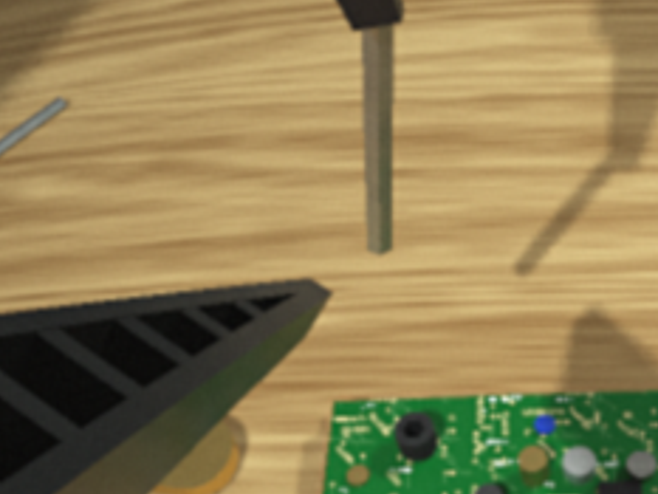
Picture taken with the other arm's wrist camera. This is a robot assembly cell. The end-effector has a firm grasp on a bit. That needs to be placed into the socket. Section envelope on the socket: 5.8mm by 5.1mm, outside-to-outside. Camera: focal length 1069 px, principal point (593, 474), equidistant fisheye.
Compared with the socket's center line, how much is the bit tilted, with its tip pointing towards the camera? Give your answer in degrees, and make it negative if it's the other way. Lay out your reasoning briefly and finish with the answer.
If it were straight, the bit would be seen about 43° from end-on
It's seen about 35° from end-on
Its back end leans 43 - 35 = 8° towards the camera, so its tip points away from the camera
=> -8
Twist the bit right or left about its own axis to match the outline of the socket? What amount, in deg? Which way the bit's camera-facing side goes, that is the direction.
Unclear from this view: somewhere between 7° right and 42° right. A closer look or another angle would help.
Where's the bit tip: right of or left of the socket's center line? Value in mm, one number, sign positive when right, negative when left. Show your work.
Tip at (379, 245), socket at (413, 428)
Gap along the axis ≈ 67.5 mm
Pushed straight in, it lands at (432, 427)
Its miss has a component of 18.6 px right
Scale that way ≈ 4.1 px/mm
Offset = 18.6 / 4.1 = 4.5 mm
=> 4.5
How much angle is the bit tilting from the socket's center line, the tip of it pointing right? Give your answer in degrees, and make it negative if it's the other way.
-8
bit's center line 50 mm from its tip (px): (378, 62)
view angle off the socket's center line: 33°
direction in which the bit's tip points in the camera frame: [-0.16, 0.38, 0.91]
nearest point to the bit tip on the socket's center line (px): (355, 247)
